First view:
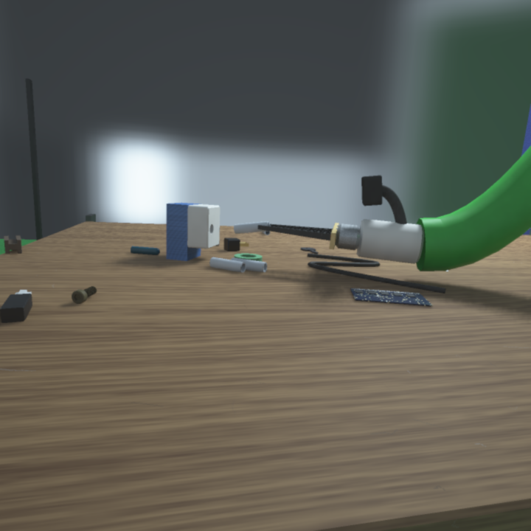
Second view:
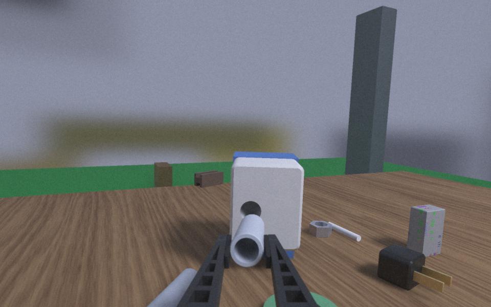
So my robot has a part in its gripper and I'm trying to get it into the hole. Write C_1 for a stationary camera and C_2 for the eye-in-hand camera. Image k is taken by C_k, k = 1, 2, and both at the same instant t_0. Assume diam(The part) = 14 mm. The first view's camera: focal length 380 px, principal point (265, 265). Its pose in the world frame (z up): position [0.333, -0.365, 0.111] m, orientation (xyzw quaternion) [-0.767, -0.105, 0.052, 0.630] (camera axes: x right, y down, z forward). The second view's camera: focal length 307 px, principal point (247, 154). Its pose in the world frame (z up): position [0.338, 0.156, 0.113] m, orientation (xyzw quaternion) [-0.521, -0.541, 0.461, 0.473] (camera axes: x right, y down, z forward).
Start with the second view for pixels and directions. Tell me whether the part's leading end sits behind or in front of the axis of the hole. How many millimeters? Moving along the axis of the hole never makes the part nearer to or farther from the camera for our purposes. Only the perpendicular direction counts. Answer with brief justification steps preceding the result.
The second view: leading end at (252, 226), hole at (250, 211)
The first view: leading end at (235, 229), hole at (211, 229)
Let g be the gap along the axis, d the offset away from the second view's camera, and s the offset to the right in the second view
s ≈ 0.9 mm
In the second view it looks 8.6 mm out along the axis: 0.3 g + 0.95 d - 0.01 s = 8.6
In the first view it looks 34.1 mm out along the axis: 0.93 g + 0.05 d + 0.35 s = 34.1
Solving: g = 36.5 mm, d = -2.5 mm
=> 2.5 mm in front

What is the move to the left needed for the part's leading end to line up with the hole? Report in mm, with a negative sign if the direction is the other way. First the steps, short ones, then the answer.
Leading end at (252, 226), hole at (250, 211)
Gap along the axis ≈ 36.2 mm
Pushed straight in, it lands at (252, 207)
Its miss has a component of 1.4 px to the right
Scale that way ≈ 1.45 px/mm
Offset = 1.4 / 1.45 = 1.0 mm
=> 1.0

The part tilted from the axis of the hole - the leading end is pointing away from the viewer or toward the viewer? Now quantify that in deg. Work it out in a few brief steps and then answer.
If it were straight, the part would be seen about 20° from end-on
It's seen about 11° from end-on
Its tail end leans 20 - 11 = 9° toward the viewer, so its leading end points away from the viewer
=> 9 degrees away

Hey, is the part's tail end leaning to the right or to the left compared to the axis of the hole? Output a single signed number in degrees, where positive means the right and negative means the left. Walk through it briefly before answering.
Leading end at (252, 226)
50 mm back along its center line: (246, 250)
If it were straight, that would be at (252, 270)
The difference has a component of 6.0 px to the left
At about 2.45 px/mm, that's 6.0 / 2.45 = 2.4 mm
Its tail end leans asin(2.4 / 50) = 3° that way, so its leading end points to the right
=> -3
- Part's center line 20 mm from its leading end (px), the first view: (248, 227)
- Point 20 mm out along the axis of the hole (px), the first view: (224, 230)
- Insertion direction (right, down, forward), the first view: [-0.97, -0.10, 0.21]
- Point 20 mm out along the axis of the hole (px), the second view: (250, 221)
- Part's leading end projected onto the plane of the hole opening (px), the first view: (211, 227)

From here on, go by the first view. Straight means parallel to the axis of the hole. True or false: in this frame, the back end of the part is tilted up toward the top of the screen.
True

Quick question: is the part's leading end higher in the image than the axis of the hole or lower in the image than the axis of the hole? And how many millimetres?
2.6 mm higher
